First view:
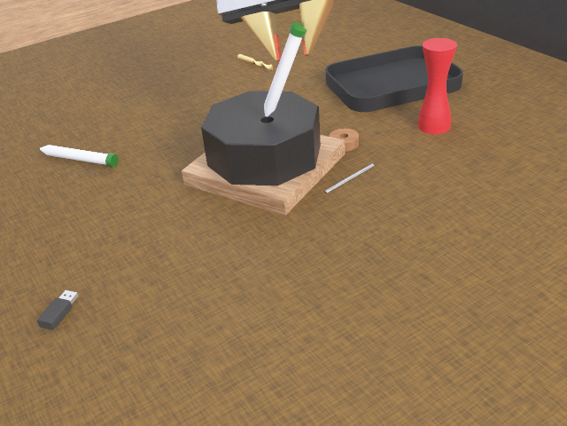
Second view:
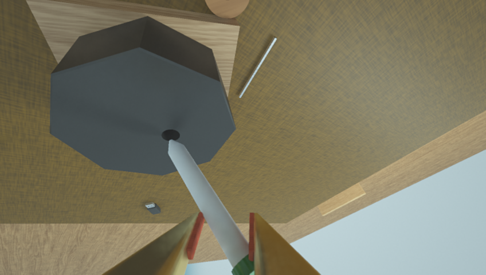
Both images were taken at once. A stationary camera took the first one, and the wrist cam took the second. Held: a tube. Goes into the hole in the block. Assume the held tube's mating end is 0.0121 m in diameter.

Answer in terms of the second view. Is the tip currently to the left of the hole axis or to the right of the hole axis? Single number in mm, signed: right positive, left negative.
+0.2

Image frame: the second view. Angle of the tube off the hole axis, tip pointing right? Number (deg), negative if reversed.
-21

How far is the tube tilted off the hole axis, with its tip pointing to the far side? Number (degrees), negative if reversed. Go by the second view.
+9

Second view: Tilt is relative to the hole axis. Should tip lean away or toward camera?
toward
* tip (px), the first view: (266, 115)
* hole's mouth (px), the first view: (267, 119)
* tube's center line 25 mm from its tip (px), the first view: (273, 95)
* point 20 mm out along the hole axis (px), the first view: (265, 101)
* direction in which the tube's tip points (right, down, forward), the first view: [-0.31, 0.71, 0.63]
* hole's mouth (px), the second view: (170, 135)
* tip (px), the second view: (171, 141)
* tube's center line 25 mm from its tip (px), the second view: (184, 163)
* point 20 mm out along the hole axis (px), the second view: (170, 156)
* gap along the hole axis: 4.9 mm
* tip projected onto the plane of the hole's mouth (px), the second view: (171, 136)
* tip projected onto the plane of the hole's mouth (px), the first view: (266, 120)

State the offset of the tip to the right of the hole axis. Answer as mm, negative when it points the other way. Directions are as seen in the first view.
-0.5

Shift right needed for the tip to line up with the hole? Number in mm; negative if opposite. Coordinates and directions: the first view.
+0.5
